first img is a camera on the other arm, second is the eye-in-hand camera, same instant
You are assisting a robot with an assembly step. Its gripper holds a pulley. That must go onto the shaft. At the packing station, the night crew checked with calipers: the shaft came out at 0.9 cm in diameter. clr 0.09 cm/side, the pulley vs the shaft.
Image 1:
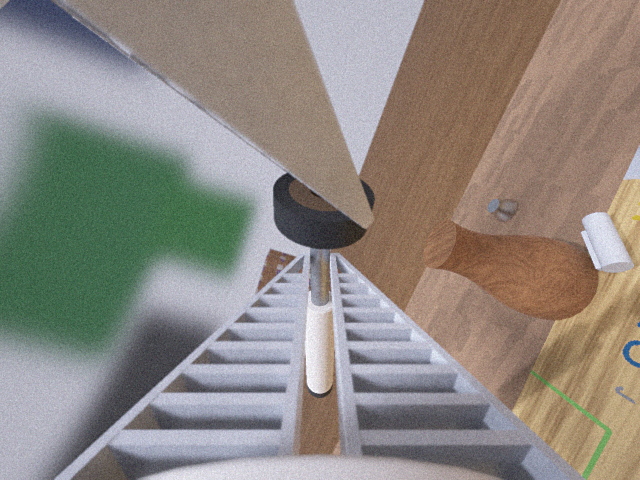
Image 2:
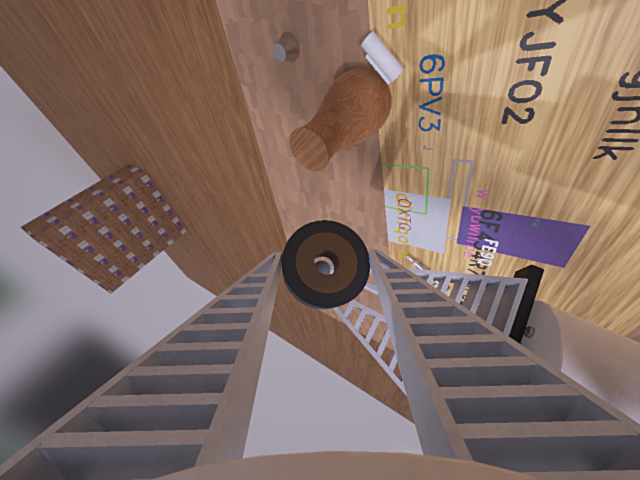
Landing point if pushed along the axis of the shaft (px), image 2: (322, 269)
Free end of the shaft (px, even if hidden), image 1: (320, 226)
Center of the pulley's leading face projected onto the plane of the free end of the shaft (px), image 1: (321, 226)

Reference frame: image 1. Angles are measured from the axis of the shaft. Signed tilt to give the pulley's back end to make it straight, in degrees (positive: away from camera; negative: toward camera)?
+8°

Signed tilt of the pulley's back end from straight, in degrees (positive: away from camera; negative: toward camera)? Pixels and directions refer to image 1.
-8°
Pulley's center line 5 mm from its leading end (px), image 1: (322, 208)

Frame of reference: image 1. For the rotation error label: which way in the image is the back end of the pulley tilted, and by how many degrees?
Right, 5°
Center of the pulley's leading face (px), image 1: (321, 218)

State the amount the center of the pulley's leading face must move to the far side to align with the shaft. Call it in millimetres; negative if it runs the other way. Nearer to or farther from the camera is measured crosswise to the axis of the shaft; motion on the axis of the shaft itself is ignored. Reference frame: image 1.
0.6

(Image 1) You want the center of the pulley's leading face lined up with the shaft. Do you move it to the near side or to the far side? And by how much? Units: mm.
0.6 mm to the far side
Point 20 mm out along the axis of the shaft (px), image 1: (320, 179)
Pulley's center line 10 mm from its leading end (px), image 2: (325, 263)

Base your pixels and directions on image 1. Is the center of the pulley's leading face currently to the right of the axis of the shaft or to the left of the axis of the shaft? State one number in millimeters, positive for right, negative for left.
0.4
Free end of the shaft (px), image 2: (321, 269)
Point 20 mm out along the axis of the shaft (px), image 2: (319, 260)
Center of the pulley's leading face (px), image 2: (322, 267)

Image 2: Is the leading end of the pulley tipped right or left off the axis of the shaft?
Left
